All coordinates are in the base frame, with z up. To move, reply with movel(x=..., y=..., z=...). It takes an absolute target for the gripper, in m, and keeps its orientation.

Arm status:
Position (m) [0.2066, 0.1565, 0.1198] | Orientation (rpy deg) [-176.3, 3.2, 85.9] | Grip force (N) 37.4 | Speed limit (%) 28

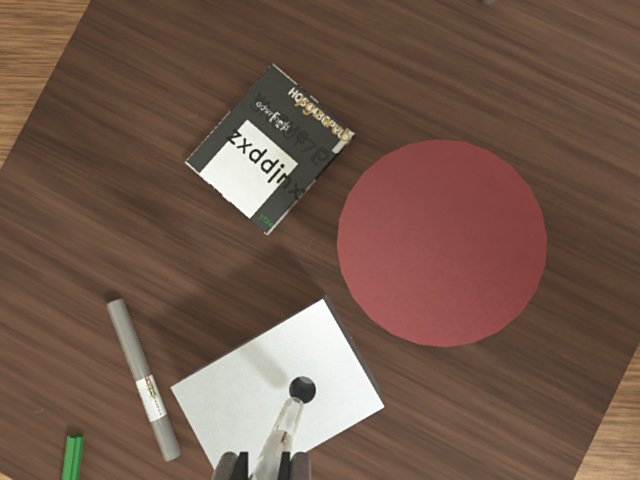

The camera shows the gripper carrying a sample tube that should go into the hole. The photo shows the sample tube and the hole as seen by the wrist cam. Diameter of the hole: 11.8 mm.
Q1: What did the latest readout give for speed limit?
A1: 28%
